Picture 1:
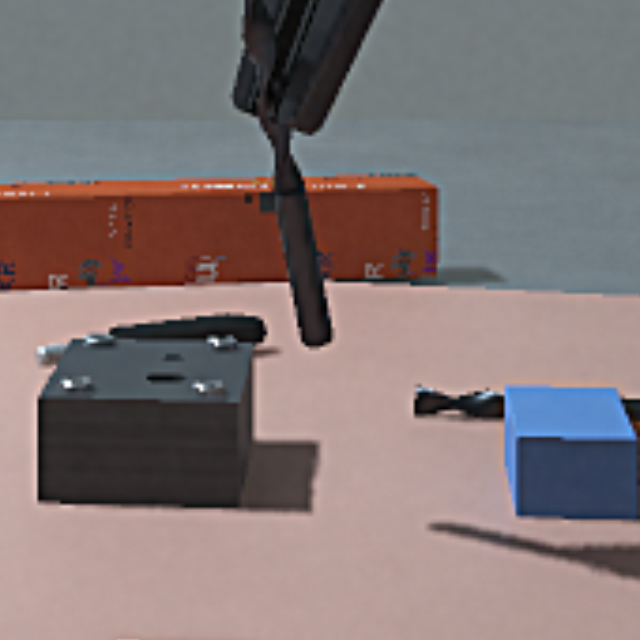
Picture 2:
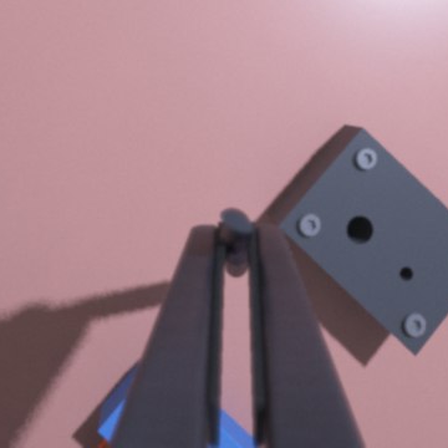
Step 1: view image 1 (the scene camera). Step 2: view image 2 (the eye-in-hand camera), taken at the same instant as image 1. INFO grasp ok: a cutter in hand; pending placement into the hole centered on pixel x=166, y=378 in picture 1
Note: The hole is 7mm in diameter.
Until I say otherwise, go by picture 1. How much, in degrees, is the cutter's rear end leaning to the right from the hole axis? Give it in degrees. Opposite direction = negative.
-11
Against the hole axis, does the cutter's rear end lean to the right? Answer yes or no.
No
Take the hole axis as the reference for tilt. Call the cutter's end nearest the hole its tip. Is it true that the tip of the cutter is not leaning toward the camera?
Yes
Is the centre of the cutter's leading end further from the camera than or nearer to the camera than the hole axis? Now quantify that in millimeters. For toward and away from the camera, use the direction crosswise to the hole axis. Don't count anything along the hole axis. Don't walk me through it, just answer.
21.9 mm nearer
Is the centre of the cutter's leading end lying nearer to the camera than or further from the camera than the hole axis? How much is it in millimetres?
21.9 mm nearer
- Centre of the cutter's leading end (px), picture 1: [318, 341]
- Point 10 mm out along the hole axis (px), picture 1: [167, 318]
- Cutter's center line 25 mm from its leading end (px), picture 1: [291, 201]
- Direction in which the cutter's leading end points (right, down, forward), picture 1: [0.18, 0.94, 0.30]
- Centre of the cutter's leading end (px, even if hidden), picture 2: [236, 265]
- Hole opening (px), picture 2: [359, 229]
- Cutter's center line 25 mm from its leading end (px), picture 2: [236, 251]
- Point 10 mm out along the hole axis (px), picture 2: [372, 238]
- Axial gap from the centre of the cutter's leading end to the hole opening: 11.1 mm
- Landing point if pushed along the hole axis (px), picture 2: [231, 253]
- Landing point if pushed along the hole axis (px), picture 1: [317, 410]
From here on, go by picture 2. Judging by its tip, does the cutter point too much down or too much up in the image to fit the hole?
down
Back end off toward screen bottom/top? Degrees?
Toward screen top, 20°
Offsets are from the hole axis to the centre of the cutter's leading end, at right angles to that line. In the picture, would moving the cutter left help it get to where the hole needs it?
No
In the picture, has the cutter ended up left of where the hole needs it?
Yes
